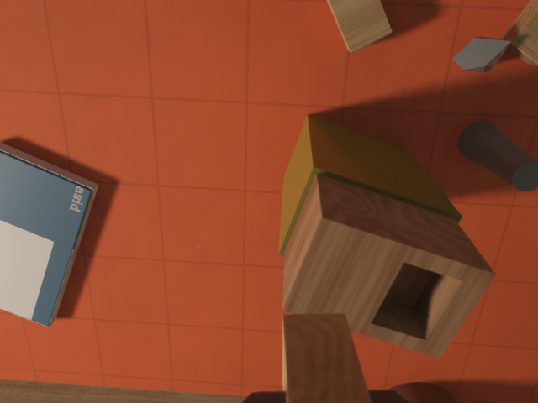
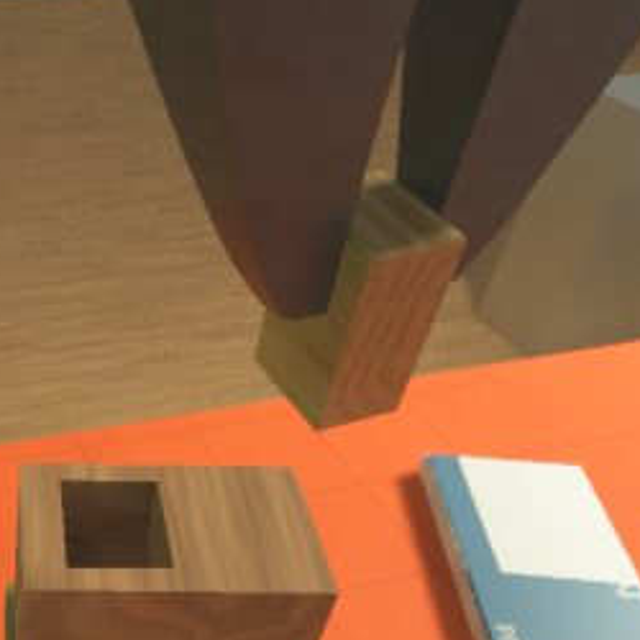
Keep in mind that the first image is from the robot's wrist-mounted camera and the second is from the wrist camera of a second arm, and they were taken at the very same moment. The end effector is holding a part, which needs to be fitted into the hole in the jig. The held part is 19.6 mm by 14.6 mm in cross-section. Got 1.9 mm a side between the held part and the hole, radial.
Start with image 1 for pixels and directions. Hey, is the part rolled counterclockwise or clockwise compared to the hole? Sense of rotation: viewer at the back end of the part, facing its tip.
counterclockwise
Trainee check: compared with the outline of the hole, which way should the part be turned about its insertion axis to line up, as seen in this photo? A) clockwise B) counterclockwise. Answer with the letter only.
A
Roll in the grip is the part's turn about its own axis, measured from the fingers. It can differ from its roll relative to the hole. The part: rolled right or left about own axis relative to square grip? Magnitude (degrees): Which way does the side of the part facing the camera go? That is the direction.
0 degrees
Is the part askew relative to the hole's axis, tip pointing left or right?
left
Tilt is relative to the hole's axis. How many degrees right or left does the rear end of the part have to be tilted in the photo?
5° left.
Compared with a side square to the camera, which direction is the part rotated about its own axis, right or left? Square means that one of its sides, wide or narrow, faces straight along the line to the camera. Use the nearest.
right
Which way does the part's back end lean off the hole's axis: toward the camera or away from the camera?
toward
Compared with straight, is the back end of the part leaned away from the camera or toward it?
Toward the camera
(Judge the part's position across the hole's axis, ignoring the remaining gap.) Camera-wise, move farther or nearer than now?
Farther
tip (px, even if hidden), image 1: [312, 346]
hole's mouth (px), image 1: [415, 303]
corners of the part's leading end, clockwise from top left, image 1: [284, 314], [342, 314], [338, 377], [284, 377]
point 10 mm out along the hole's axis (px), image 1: [424, 325]
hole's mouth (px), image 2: [114, 522]
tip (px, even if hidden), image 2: [322, 386]
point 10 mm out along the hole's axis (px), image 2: [120, 478]
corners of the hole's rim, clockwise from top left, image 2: [59, 480], [157, 481], [174, 568], [66, 567]
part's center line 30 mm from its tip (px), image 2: [377, 213]
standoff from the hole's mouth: 25.8 mm
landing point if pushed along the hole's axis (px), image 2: [284, 506]
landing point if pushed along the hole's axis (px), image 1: [309, 285]
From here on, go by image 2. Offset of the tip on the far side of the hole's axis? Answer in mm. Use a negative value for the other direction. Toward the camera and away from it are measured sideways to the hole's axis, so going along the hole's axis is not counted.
14.1
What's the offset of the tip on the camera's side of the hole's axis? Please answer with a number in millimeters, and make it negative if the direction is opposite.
-14.1
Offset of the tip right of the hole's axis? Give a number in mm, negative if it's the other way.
28.9
